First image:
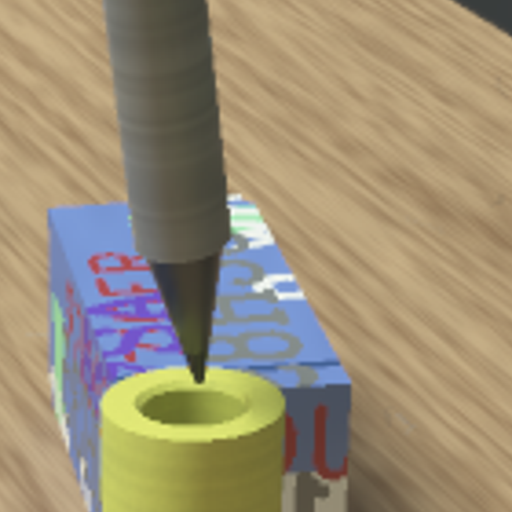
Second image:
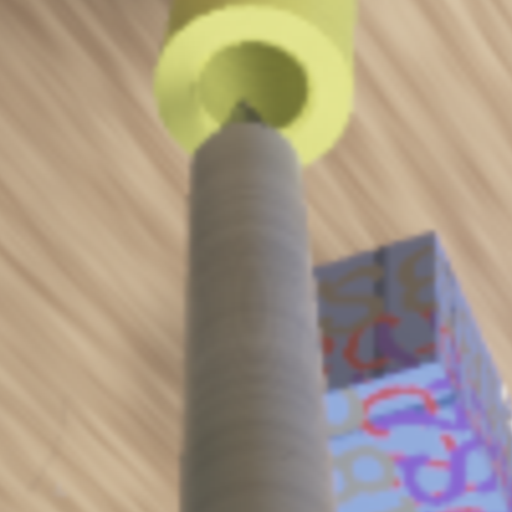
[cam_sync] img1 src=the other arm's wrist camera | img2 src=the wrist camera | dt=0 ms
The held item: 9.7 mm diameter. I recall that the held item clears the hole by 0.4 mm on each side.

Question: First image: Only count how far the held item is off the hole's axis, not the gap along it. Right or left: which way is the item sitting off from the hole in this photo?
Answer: right
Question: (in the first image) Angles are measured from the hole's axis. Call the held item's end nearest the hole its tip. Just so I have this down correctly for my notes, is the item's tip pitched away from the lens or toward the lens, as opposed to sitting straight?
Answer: Away
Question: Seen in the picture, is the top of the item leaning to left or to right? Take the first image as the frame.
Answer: left
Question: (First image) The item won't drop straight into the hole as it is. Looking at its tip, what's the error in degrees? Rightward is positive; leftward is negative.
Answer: +7°
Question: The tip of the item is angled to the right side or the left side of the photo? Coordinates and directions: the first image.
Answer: It is angled to the right side.
